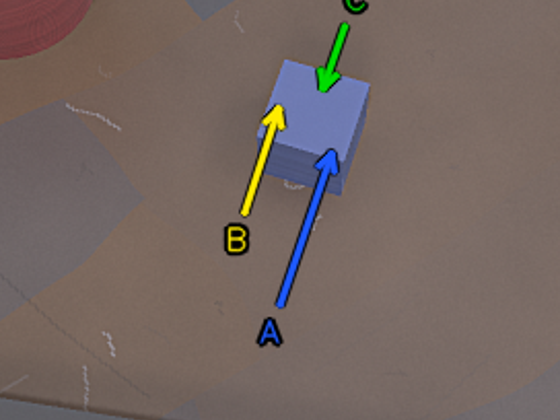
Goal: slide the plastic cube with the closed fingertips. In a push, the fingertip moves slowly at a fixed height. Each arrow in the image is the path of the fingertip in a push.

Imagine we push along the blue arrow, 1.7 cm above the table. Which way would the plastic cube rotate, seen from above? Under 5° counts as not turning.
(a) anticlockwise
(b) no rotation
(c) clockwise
a

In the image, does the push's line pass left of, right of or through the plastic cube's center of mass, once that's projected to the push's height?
Right of it

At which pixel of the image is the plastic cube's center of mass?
(313, 128)

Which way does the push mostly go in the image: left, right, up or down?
up

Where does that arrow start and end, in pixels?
From (280, 304) to (331, 153)
